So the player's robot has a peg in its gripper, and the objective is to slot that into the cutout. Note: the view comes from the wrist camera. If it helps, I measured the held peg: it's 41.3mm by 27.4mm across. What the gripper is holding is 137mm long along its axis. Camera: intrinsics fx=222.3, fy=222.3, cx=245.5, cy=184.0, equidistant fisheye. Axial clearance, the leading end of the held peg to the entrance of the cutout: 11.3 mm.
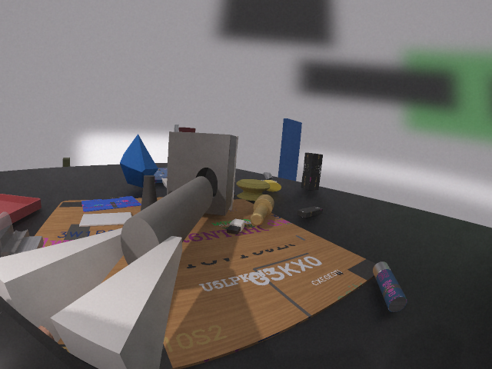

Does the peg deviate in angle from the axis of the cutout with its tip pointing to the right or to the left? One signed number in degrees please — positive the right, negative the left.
-0.8
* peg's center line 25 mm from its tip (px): (194, 200)

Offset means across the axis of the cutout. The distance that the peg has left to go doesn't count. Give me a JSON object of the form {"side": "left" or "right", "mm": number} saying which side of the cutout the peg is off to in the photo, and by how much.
{"side": "left", "mm": 3}

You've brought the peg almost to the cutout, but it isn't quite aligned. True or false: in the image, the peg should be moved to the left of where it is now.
False
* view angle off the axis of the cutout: 18.3°
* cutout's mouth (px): (205, 185)
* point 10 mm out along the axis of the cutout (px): (203, 186)
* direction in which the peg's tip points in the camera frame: [0.07, -0.19, 0.98]

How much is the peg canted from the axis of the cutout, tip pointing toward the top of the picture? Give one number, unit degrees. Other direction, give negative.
1.1
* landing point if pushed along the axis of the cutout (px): (203, 192)

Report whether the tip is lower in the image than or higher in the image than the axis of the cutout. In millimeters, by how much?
8 mm lower

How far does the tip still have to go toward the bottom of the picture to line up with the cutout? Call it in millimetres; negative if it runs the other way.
-8
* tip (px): (201, 194)
